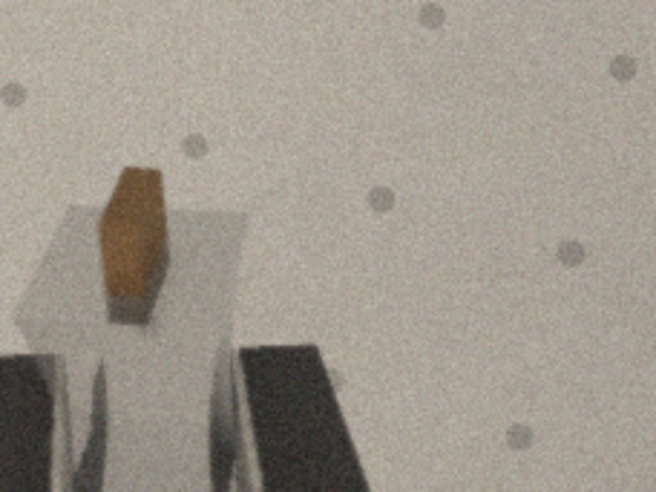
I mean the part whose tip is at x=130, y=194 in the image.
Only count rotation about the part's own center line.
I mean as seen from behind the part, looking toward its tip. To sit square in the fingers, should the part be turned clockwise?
yes
